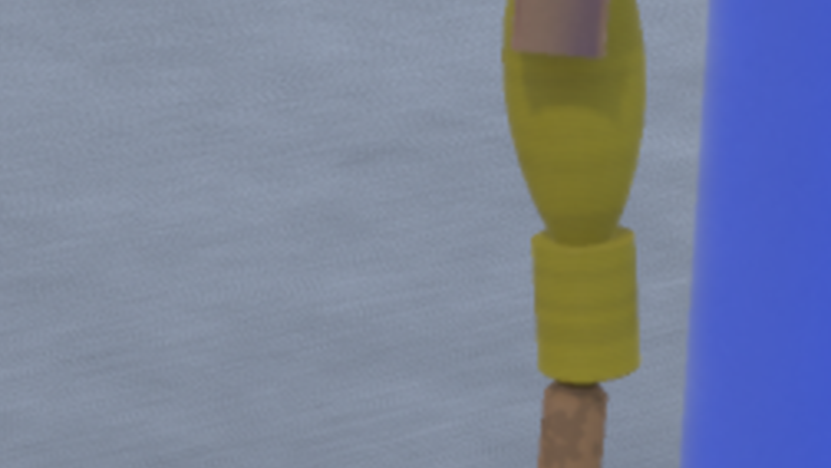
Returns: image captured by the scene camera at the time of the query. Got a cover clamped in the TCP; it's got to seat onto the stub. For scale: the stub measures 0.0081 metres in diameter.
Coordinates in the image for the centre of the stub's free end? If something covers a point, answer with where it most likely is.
[577, 382]

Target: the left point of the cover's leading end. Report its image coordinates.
[538, 369]

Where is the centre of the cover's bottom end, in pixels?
[589, 367]

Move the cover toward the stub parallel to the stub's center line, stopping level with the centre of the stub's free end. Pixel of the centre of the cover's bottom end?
[588, 381]

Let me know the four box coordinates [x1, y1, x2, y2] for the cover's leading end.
[538, 350, 640, 384]

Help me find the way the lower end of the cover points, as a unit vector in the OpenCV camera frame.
[0.06, 0.93, 0.37]

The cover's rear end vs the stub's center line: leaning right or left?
Left

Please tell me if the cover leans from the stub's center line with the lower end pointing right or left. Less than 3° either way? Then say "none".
Right

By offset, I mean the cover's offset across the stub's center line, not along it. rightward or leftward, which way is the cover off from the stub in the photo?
rightward

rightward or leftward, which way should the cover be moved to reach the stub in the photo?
leftward
